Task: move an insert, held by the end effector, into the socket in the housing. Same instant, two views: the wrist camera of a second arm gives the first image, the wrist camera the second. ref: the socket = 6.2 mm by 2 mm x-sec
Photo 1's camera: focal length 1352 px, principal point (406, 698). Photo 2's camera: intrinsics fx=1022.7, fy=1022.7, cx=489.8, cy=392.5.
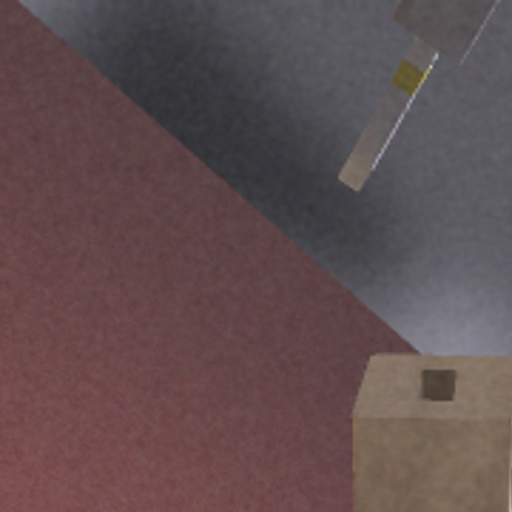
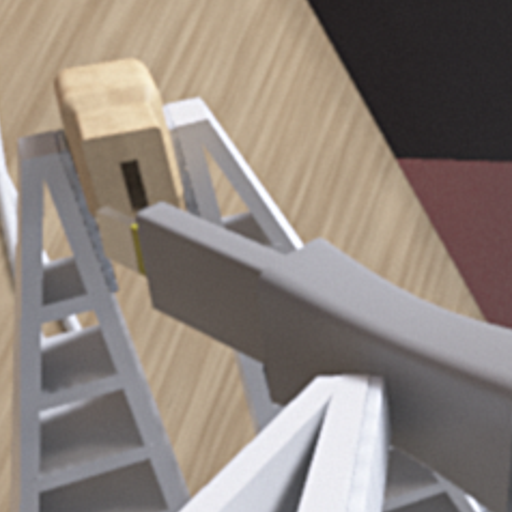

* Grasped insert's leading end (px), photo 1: (355, 173)
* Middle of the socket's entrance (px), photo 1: (437, 384)
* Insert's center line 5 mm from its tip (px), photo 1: (404, 86)
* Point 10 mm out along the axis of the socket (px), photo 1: (438, 196)
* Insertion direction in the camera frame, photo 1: [0.01, 0.88, 0.48]
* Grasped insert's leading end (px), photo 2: (104, 231)
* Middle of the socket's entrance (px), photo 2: (135, 186)
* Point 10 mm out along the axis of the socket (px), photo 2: (147, 220)
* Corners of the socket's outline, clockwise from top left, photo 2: (118, 162), (137, 158), (150, 210), (133, 213)
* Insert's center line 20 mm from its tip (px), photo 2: (243, 296)
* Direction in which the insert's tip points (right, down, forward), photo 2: [-0.82, -0.38, 0.43]
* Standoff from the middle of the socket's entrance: 11 mm
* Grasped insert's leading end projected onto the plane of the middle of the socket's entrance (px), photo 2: (94, 192)
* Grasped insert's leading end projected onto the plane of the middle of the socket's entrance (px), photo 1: (360, 382)
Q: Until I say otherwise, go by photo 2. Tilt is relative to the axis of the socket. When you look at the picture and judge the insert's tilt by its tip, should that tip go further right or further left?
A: The tip should go further right.
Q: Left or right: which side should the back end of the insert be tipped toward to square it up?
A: Left
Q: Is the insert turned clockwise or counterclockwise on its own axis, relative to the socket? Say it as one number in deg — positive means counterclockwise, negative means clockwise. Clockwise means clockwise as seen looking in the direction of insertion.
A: -2
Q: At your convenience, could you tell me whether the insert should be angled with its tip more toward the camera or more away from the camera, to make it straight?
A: Away
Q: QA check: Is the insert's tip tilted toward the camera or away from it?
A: The tip is tilted 8° toward the camera.
